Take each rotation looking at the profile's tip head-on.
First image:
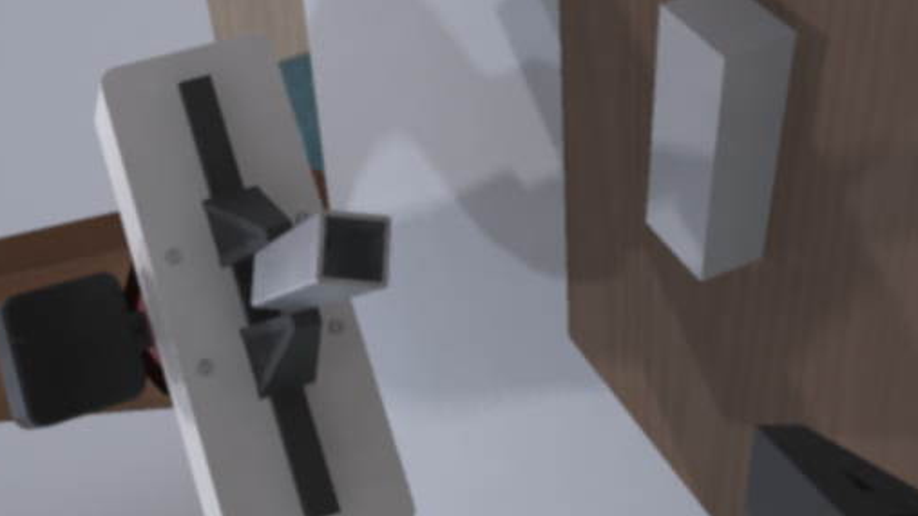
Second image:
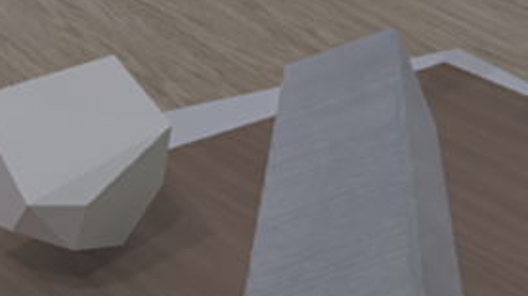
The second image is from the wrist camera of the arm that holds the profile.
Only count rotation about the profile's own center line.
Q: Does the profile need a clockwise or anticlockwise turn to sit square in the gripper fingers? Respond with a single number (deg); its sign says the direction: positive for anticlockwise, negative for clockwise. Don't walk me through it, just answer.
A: +21

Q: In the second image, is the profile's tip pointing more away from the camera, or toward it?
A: Away

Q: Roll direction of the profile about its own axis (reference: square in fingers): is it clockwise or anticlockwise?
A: Clockwise
